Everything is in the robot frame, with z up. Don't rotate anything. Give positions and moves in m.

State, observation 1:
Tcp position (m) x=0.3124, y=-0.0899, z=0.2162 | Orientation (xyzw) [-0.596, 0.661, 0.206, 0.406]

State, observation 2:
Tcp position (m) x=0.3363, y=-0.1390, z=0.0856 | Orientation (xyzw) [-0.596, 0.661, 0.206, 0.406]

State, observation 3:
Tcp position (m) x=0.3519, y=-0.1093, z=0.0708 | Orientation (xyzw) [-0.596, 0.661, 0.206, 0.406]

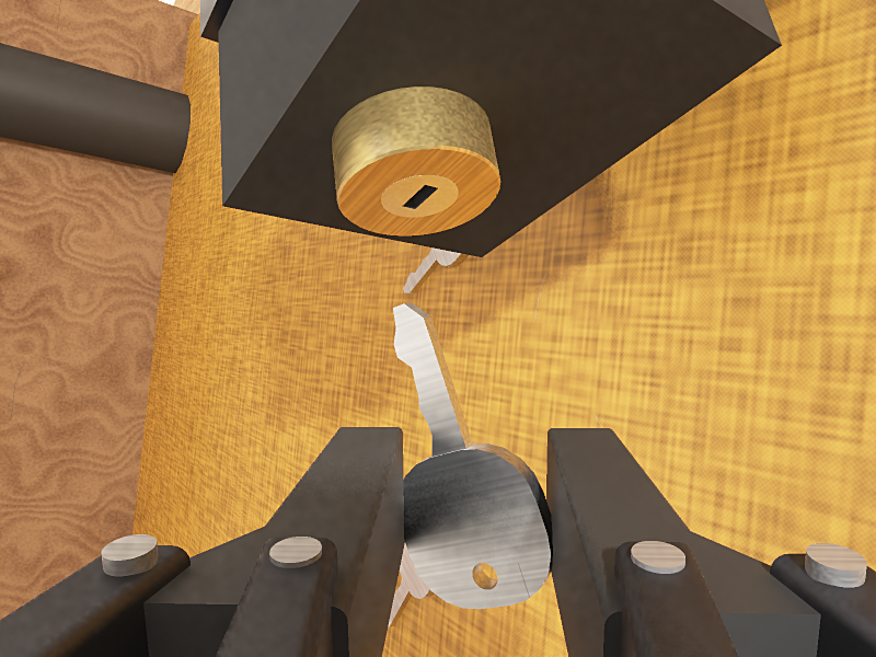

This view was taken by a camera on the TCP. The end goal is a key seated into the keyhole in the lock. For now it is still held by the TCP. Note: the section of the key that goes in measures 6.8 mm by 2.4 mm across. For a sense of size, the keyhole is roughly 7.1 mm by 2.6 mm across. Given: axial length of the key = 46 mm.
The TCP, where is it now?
x=0.3519, y=-0.1093, z=0.0708
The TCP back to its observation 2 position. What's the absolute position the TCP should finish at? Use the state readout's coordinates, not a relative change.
x=0.3363, y=-0.1390, z=0.0856
